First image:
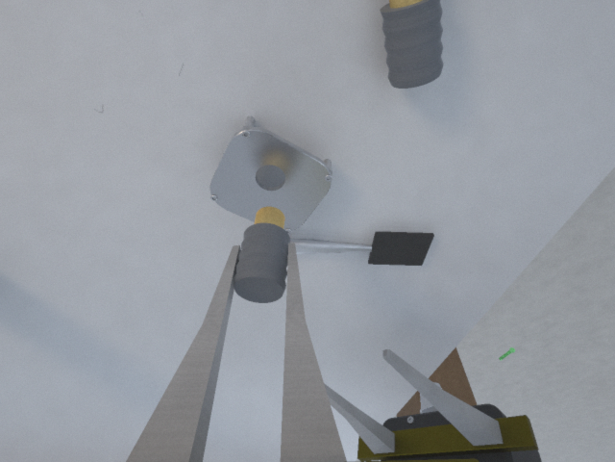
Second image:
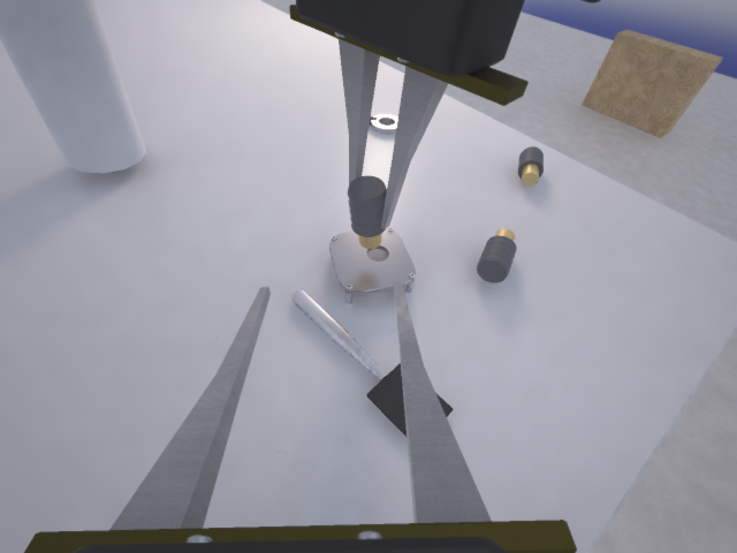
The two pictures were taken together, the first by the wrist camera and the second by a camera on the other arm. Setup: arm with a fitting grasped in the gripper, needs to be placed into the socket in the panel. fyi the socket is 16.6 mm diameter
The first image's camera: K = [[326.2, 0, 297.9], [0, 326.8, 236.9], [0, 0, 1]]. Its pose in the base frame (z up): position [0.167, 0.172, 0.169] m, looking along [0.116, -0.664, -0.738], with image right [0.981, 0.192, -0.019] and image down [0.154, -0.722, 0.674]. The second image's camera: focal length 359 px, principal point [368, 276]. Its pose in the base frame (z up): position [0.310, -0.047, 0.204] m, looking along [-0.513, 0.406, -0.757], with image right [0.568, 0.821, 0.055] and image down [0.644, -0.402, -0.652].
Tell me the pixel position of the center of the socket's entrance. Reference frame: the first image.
[270, 178]
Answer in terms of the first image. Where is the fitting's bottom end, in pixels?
[270, 216]
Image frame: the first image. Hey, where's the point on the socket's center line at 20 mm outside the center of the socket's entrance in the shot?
[267, 199]
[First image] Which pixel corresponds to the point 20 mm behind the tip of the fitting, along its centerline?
[265, 245]
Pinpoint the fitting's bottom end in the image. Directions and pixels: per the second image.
[370, 241]
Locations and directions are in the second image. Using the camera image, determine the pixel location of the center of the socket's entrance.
[377, 253]
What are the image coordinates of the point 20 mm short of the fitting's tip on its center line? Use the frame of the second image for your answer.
[368, 219]
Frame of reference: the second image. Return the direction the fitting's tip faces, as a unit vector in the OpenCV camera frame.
[0.05, 0.61, 0.79]
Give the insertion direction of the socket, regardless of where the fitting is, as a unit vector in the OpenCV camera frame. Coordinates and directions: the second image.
[-0.06, 0.65, 0.76]
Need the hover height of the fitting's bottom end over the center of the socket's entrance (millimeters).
20.0 mm
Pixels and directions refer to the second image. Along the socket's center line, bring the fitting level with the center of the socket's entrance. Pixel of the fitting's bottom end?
[368, 261]
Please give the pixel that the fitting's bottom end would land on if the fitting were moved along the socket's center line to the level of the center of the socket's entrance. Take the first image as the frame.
[273, 194]
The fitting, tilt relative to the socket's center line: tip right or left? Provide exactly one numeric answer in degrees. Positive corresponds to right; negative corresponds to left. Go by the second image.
6
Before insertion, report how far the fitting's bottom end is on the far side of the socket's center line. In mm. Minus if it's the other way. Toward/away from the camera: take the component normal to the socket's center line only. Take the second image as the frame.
-9.0
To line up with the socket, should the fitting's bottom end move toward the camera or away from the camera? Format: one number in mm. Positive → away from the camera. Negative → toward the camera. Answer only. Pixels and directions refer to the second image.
9.0
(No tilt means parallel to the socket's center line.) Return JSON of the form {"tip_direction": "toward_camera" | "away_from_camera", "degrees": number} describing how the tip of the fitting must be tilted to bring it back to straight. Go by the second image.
{"tip_direction": "toward_camera", "degrees": 4}
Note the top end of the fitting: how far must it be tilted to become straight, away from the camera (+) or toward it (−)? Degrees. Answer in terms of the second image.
4°
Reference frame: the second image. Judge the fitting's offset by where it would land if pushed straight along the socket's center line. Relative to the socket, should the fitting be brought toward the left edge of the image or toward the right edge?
It should be brought toward the right edge.
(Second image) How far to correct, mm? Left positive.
-6.1 mm
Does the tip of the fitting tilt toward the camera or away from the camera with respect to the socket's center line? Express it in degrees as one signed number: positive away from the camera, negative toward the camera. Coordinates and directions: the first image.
-7
